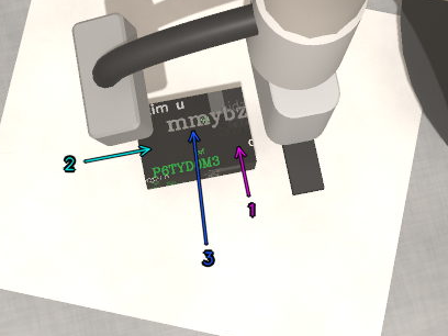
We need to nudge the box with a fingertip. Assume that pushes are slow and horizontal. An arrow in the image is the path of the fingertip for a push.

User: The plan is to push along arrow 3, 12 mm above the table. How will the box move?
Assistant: It slides along with almost no turn.

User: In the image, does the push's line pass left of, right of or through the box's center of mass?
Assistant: Through it

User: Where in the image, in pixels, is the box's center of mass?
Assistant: [193, 138]

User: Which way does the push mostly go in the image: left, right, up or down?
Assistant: up
